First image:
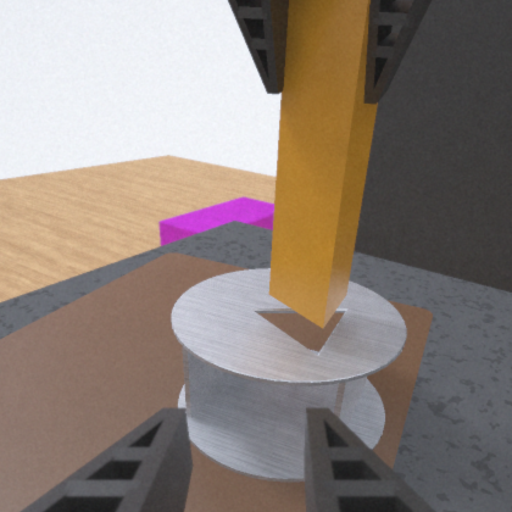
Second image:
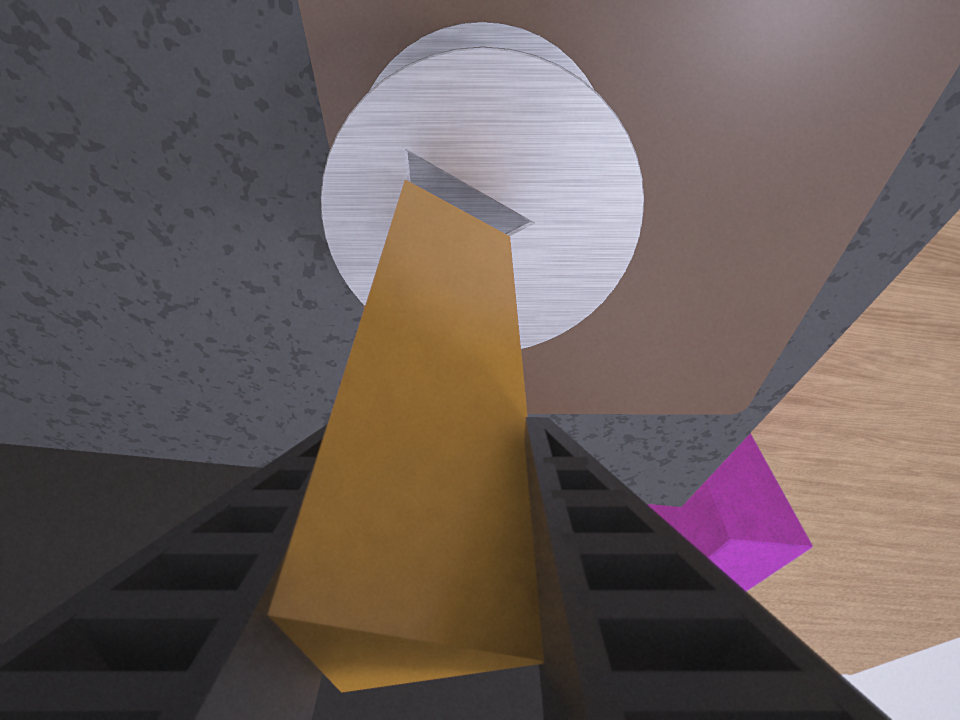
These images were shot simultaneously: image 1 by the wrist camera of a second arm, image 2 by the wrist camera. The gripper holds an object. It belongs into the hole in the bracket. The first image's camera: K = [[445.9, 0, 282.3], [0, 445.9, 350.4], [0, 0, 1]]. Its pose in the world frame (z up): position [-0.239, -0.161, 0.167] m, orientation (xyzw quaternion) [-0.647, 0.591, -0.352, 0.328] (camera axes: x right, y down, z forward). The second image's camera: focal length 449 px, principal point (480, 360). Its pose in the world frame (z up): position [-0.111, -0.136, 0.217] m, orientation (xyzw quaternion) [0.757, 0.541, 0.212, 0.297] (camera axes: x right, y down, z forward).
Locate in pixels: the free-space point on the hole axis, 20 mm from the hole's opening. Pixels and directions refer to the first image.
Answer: (309, 285)
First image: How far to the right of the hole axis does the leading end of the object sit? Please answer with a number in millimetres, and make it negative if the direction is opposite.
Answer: 3
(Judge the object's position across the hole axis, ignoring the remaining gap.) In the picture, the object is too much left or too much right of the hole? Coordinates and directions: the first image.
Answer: Too much right
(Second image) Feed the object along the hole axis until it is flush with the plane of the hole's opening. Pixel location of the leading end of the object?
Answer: (446, 223)
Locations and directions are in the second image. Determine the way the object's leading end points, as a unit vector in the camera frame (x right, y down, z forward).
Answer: [0.00, -0.69, 0.73]
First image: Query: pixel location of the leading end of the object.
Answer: (312, 305)
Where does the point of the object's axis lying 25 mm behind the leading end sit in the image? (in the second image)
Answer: (439, 274)
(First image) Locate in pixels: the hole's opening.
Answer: (305, 322)
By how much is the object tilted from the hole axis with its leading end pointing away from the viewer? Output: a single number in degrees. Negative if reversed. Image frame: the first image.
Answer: -0.4
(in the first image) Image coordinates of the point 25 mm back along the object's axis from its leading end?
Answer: (318, 255)
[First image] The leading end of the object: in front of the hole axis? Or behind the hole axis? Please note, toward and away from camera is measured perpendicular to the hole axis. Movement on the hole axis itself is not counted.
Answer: In front
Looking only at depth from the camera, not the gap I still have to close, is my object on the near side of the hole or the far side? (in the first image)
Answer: It's on the near side.
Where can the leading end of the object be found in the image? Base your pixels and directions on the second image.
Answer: (444, 236)
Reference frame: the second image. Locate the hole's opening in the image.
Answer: (453, 222)
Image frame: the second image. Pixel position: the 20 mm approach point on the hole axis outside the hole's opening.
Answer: (450, 249)
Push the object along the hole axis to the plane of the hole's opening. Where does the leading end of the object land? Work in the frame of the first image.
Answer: (310, 323)
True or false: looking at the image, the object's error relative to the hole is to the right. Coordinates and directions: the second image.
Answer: False
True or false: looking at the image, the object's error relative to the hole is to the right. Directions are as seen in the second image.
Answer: False
